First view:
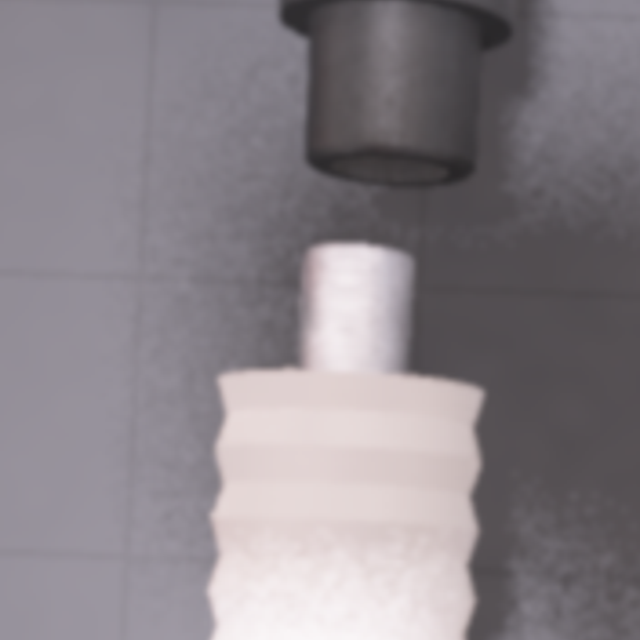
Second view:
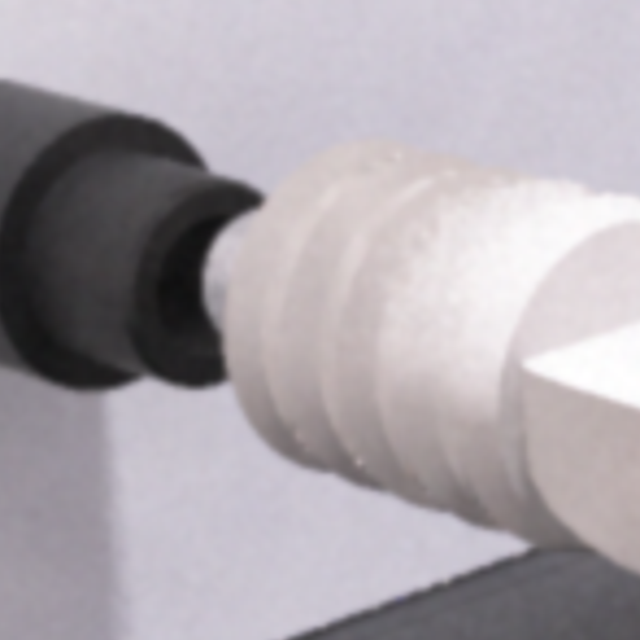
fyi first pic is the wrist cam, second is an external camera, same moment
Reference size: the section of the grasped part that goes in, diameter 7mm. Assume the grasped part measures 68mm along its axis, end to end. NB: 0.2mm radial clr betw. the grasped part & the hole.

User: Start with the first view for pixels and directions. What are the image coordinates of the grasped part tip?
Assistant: [358, 255]
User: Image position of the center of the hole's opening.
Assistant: [390, 170]
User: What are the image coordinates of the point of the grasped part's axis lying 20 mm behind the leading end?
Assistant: [344, 567]
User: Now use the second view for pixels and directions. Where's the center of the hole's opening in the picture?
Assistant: [214, 285]
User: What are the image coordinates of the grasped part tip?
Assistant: [256, 276]
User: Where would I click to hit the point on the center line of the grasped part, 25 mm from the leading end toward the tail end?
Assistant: [576, 369]
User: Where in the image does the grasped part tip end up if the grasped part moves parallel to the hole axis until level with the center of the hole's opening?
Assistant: [188, 255]
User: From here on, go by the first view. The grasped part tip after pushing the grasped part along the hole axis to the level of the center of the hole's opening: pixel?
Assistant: [362, 162]
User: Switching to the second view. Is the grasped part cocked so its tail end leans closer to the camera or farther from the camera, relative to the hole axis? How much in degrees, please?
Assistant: 0°
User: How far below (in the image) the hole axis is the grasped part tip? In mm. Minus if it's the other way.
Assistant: -1
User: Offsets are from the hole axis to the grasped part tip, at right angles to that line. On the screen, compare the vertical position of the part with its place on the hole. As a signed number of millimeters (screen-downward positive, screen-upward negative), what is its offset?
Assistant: -1 mm
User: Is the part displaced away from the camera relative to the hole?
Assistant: No
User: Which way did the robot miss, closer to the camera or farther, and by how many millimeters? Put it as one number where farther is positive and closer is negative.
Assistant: -2 mm
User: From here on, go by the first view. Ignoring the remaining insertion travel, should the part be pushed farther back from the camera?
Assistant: Yes.
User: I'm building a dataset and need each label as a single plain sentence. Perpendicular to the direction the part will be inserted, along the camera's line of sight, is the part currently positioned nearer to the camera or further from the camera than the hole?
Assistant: It is positioned nearer to the camera.
